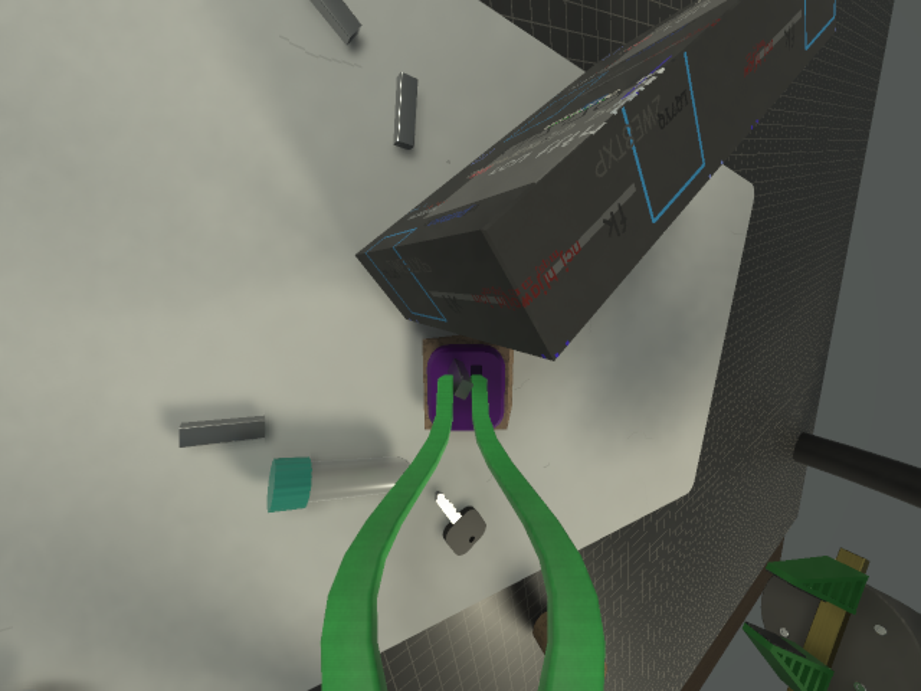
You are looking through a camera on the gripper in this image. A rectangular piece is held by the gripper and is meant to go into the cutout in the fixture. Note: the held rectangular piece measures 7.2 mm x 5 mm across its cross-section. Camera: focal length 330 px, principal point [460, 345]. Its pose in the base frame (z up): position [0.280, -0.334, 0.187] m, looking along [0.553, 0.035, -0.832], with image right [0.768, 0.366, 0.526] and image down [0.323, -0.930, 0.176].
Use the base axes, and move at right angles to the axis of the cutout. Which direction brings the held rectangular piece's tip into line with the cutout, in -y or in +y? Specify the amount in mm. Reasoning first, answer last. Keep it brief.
Move right ≈ 9.3 mm, along [0.75, 0.40, 0.53]
Move away from the camera ≈ 3.3 mm, along [0.46, -0.89, 0.02]
y: 9.3 × 0.4 + 3.3 × -0.89 = 0.8 mm
Answer: +y, 0.8 mm

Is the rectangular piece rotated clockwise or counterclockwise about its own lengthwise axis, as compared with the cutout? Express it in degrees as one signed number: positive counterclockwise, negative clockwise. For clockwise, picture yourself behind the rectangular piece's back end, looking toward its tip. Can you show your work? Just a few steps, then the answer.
Across its tip, its midline runs from [451, 373] to [459, 360]
Matched to the cutout, that would run from [455, 374] to [455, 359]
So it's rolled about 29° clockwise
Answer: -29

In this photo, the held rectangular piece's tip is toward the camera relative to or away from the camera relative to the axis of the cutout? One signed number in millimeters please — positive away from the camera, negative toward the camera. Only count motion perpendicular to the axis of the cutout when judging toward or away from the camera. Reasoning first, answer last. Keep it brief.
Tip at [455, 367], cutout at [476, 373]
Gap along the axis ≈ 0.6 mm
Pushed straight in, it lands at [455, 366]
Its miss has a component of 7.1 px toward the camera
Scale that way ≈ 2.13 px/mm
Offset = 7.1 / 2.13 = 3.3 mm
Answer: -3.3

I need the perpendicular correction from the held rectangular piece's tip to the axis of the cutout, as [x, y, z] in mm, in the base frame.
[8.5, 0.8, 5.0]

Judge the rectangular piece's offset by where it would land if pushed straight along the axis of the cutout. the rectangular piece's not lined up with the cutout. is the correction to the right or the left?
to the right

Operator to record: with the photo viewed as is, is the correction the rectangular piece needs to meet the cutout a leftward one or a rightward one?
Rightward

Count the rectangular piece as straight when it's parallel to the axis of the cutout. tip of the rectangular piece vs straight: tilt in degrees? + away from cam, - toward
-6°

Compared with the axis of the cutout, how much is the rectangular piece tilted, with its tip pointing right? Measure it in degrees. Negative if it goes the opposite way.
-9

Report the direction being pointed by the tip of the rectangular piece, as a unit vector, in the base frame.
[0.31, 0.25, -0.92]

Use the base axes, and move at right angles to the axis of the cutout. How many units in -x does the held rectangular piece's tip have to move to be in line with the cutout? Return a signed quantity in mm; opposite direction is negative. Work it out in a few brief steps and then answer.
Move right ≈ 9.3 mm, along [0.75, 0.40, 0.53]
Move away from the camera ≈ 3.3 mm, along [0.46, -0.89, 0.02]
x: 9.3 × 0.75 + 3.3 × 0.46 = 8.5 mm
Answer: -8.5

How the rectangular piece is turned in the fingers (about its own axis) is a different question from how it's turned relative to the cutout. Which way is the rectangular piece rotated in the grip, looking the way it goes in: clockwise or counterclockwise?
clockwise

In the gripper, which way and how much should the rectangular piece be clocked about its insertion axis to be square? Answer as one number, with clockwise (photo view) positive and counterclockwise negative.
-29°
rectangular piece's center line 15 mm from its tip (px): [460, 380]
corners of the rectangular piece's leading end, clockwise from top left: [454, 357], [464, 362], [456, 376], [446, 371]
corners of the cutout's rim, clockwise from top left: [470, 365], [482, 365], [481, 380], [470, 380]
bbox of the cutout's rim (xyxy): [470, 365, 482, 380]
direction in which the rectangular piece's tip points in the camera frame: [-0.15, -0.29, 0.94]
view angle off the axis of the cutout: 17°
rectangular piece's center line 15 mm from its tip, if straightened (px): [454, 377]
